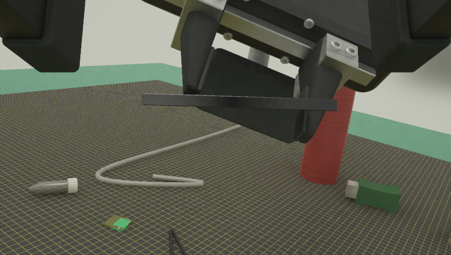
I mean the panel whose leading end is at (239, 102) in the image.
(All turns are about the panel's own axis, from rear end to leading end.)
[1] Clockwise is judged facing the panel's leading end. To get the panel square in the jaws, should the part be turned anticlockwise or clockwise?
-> Clockwise

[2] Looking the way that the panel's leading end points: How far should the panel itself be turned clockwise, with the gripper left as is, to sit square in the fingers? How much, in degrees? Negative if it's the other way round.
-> -19.7

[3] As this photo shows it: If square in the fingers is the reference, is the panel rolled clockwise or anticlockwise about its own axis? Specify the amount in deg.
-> 19.7 degrees anticlockwise

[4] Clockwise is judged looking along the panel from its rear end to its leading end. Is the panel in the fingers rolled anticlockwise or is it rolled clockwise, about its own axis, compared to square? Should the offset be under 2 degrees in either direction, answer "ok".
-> Clockwise
